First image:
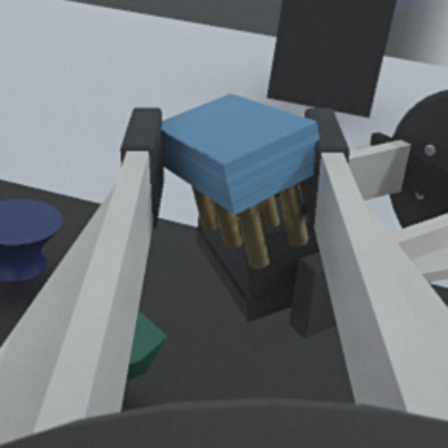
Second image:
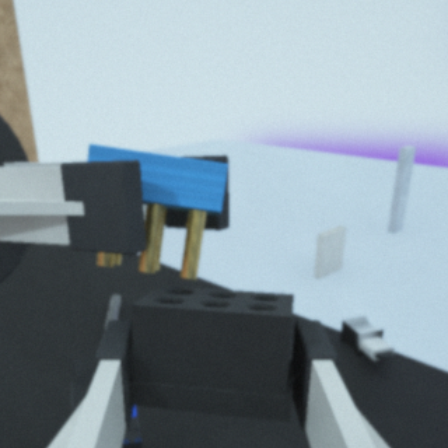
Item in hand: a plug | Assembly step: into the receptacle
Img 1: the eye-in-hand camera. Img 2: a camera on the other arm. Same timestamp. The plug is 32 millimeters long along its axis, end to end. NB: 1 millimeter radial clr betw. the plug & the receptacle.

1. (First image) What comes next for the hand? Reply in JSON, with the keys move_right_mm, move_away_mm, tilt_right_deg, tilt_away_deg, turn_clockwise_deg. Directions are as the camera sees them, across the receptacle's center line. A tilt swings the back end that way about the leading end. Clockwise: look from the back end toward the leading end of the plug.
{"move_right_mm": 2.7, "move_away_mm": 26.4, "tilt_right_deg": 8, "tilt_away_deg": -3, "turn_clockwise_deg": 9}
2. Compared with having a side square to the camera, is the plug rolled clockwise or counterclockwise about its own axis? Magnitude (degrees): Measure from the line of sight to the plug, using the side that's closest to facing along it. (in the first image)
26.8 degrees counterclockwise
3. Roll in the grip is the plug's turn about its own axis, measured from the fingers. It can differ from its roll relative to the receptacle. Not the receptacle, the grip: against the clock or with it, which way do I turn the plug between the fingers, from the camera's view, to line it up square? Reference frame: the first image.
with
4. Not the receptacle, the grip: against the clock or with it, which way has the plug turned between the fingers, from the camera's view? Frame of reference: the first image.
against
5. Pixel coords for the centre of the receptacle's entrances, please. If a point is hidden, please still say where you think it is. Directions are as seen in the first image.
(259, 194)
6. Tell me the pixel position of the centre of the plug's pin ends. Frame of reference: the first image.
(252, 233)
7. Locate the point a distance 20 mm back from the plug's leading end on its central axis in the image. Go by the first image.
(237, 165)
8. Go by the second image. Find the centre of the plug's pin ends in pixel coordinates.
(149, 270)
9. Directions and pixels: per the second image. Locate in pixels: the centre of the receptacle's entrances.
(218, 299)
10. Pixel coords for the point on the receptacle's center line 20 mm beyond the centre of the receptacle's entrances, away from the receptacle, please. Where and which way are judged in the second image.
(221, 223)
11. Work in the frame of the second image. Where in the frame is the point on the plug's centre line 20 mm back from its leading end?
(157, 201)
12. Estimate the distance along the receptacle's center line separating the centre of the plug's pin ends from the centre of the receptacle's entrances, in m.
0.0045
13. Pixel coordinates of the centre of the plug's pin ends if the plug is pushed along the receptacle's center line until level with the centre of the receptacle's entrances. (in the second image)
(148, 285)
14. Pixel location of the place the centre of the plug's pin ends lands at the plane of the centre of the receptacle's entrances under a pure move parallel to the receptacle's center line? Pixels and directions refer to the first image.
(253, 247)
